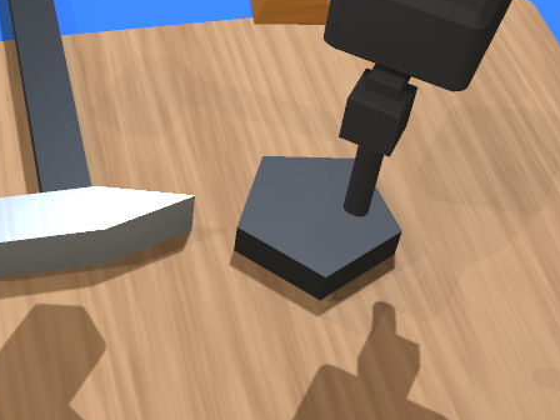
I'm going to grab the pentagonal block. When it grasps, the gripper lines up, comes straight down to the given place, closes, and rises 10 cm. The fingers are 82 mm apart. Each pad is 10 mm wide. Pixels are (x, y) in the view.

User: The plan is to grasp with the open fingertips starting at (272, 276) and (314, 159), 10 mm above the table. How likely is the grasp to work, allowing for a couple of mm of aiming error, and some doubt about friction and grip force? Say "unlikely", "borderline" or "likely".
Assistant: likely
